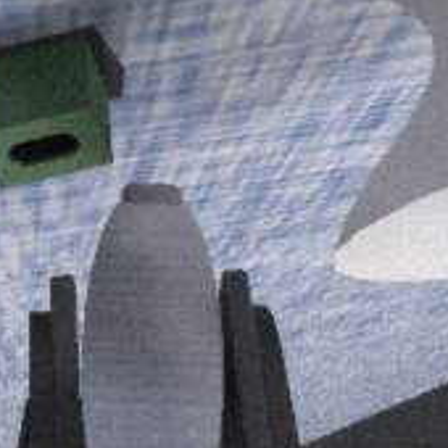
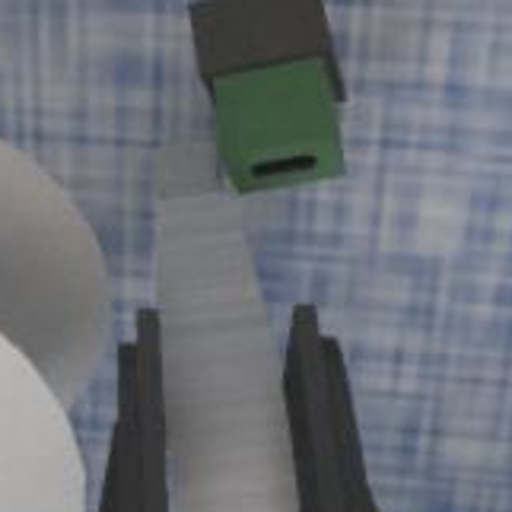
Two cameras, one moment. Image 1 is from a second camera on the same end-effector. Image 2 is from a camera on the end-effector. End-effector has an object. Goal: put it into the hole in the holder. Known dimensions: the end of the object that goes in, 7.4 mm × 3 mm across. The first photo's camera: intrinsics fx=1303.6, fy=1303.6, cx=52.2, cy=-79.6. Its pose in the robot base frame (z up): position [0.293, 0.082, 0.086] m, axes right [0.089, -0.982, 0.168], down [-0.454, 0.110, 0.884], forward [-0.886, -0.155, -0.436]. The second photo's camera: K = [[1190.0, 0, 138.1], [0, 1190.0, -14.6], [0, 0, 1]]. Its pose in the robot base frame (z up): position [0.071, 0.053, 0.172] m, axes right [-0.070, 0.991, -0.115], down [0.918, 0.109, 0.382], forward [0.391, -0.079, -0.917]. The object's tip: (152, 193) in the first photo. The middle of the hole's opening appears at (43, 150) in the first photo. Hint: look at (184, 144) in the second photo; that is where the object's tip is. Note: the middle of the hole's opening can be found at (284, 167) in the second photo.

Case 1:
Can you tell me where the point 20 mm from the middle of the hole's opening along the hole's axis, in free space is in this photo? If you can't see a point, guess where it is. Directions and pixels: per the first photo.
(48, 292)
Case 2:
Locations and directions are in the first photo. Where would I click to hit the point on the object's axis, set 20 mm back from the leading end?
(151, 290)
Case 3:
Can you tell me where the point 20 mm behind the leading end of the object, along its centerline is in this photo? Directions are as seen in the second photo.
(208, 317)
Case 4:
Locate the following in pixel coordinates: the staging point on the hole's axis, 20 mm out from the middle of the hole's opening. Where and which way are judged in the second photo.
(303, 319)
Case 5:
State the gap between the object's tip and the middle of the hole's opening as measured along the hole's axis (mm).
0.8
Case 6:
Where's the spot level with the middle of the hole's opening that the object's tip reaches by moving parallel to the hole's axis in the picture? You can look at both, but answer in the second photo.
(183, 139)
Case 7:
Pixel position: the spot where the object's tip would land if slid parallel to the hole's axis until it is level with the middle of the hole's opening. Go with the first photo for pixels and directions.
(151, 188)
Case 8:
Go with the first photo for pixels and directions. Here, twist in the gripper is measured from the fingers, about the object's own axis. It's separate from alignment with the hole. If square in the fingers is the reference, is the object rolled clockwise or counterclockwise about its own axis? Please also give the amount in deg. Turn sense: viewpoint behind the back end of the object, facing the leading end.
1° clockwise
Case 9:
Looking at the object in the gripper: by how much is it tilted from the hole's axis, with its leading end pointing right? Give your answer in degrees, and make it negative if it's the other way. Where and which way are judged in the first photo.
+4
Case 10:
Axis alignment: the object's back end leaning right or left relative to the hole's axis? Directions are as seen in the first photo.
Left
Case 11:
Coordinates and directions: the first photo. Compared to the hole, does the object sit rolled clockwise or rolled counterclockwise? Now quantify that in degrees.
17° clockwise
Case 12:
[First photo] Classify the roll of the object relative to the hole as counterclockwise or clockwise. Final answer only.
Clockwise
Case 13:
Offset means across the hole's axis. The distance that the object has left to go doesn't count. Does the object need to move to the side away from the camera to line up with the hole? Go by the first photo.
No
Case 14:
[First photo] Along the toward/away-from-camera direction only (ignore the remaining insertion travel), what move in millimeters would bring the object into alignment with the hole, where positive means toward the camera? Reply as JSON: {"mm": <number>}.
{"mm": 7.8}
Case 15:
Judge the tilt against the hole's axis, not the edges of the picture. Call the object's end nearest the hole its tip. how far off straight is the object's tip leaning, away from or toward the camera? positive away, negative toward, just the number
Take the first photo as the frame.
+19°
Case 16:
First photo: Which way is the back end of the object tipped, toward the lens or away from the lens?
Toward the lens
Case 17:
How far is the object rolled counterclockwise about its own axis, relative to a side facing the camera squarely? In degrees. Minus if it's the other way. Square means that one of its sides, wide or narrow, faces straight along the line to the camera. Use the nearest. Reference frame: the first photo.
-1
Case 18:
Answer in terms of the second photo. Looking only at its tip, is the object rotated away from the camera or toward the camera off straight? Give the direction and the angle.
Toward the camera, 19°
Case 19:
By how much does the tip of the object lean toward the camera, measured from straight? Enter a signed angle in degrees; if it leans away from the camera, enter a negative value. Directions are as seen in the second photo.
19°
